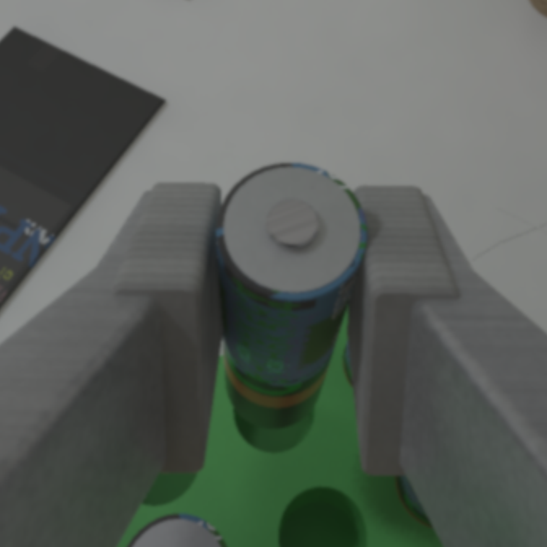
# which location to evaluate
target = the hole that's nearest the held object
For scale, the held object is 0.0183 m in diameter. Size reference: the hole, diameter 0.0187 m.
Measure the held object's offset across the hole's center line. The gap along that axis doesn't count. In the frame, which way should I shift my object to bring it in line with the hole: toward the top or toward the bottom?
top

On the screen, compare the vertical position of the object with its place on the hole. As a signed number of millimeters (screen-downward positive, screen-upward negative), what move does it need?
-3.1 mm

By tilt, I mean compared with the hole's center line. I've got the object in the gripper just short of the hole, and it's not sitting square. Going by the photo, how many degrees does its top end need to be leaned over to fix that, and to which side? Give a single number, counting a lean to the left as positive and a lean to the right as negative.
2°

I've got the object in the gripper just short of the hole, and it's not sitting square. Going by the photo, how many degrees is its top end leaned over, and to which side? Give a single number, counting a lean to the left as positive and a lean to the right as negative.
-2°
